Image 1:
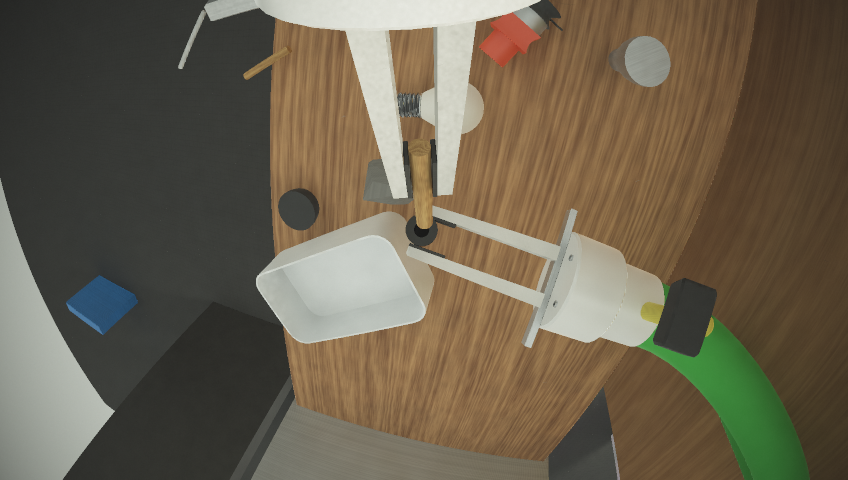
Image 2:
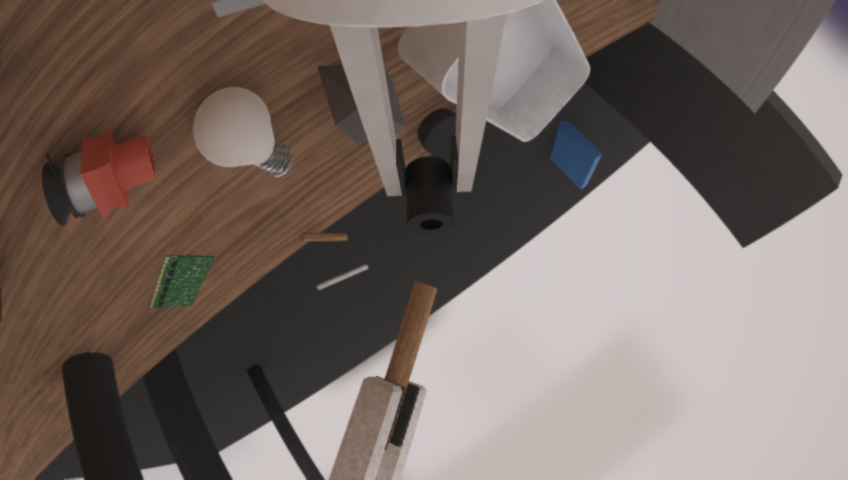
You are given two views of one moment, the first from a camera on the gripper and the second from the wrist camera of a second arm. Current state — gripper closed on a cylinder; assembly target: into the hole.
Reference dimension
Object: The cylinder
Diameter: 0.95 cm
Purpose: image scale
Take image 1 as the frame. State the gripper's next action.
Tilt the cylinder's tail end 22° down in the image, pivoting on its tip. Move the cylinder 2.0 mm left and 3.1 mm down in the image. Then push it straight in.
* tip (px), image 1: (424, 221)
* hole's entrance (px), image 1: (421, 229)
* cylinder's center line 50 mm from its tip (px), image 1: (421, 173)
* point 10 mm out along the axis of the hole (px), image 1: (421, 228)
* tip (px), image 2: (425, 285)
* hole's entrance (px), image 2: (431, 224)
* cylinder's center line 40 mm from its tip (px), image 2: (396, 380)
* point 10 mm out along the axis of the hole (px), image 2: (432, 245)
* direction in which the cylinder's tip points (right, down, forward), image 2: [0.29, -0.93, 0.24]
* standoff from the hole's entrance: 27.6 mm
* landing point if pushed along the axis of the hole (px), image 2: (422, 224)
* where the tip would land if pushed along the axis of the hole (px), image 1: (424, 225)

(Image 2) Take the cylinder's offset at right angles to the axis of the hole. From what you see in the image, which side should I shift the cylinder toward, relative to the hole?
The right

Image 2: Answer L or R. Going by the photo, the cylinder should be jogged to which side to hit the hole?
R

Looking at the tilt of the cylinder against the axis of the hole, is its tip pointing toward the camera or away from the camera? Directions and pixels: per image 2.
toward
